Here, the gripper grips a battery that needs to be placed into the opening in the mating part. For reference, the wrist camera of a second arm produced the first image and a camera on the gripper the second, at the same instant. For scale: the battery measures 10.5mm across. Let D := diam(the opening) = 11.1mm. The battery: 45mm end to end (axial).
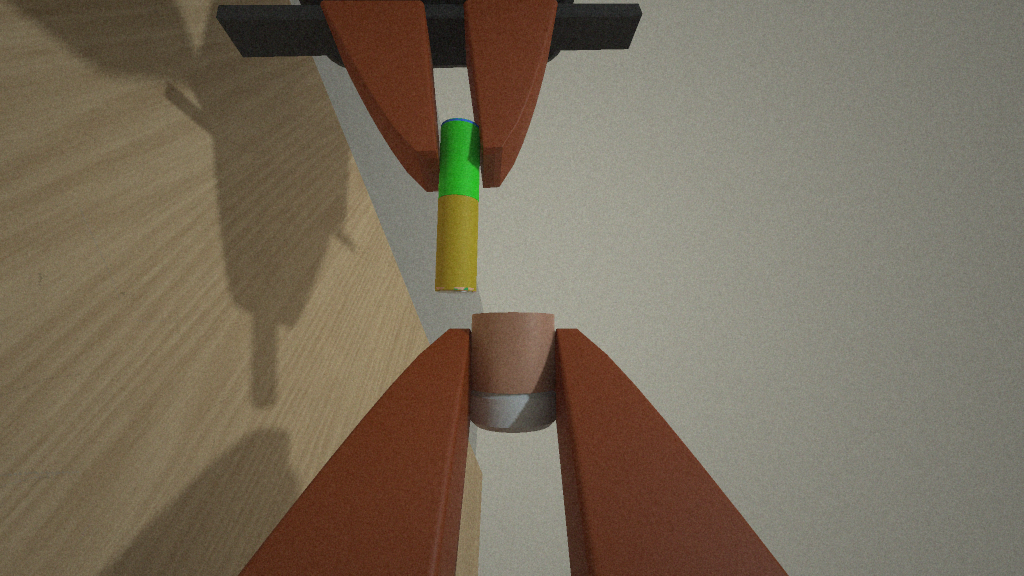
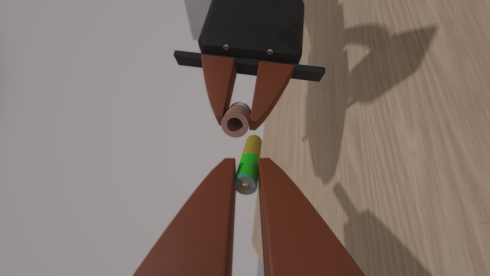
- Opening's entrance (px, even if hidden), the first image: (513, 315)
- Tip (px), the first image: (455, 292)
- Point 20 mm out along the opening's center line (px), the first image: (513, 232)
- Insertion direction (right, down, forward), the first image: [0.00, 0.99, -0.15]
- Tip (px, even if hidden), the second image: (254, 141)
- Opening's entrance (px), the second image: (234, 125)
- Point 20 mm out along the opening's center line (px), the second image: (228, 139)
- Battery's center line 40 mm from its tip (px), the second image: (246, 180)
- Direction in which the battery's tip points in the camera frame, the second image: [0.13, -0.41, 0.90]
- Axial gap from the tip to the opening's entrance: 0.006 m
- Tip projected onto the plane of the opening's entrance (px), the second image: (254, 137)
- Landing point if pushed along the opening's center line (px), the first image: (455, 316)
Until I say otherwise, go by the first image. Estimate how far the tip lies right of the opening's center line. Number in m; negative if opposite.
-0.014
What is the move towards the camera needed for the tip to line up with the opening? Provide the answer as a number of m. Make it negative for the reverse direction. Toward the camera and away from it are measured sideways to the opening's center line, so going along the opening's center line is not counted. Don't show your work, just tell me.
0.008
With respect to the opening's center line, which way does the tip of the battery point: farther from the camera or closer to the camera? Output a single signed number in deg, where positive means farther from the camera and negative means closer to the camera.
4
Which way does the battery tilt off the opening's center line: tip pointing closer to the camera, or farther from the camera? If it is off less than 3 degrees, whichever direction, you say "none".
Farther
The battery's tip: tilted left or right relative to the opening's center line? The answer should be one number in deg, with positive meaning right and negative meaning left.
-1
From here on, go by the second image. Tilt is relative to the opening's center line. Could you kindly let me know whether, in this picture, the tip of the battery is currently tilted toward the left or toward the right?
The tip is tilted toward the right.
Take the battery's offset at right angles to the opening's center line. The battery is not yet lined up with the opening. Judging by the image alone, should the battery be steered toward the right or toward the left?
Toward the left
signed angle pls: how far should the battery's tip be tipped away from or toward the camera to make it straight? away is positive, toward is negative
-4°
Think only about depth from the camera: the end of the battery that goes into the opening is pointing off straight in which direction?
Away from the camera
